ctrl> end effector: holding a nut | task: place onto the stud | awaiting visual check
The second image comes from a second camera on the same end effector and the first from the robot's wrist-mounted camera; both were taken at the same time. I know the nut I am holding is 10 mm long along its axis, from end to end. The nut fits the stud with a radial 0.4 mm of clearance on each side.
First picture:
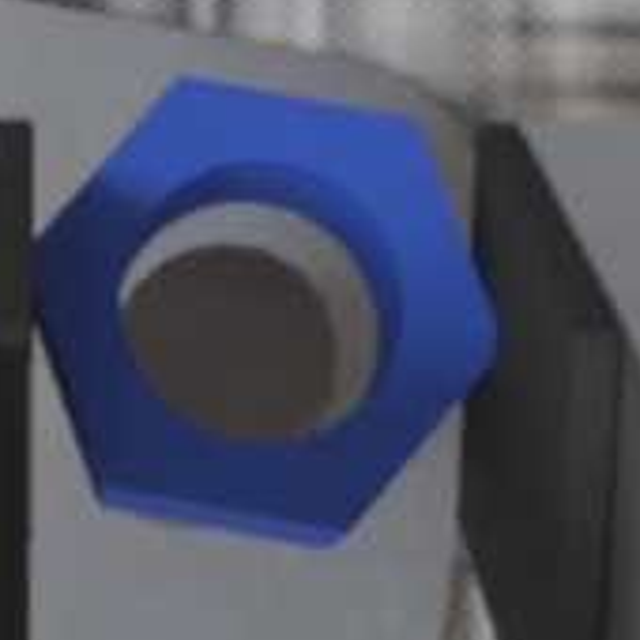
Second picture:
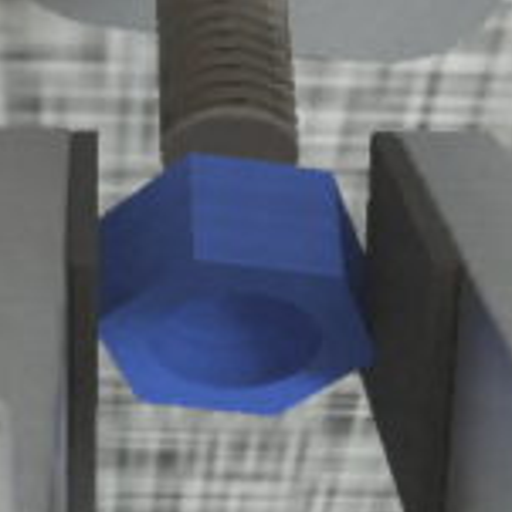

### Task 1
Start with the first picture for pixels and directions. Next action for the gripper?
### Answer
It's lined up and straight, so slide it straight on.
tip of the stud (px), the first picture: (226, 353)
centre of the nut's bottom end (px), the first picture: (245, 332)
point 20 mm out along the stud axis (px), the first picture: (257, 289)
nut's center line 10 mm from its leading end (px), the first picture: (262, 299)
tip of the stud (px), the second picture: (230, 158)
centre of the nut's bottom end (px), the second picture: (230, 235)
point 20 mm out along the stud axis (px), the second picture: (242, 363)
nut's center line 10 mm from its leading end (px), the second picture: (236, 340)
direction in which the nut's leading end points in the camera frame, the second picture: [0.00, -0.72, 0.69]
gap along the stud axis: 8.0 mm
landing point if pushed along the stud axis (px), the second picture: (225, 157)
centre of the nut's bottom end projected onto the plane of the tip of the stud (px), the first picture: (233, 356)

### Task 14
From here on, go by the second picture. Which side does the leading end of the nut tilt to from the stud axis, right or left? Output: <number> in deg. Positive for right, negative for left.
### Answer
-0.1
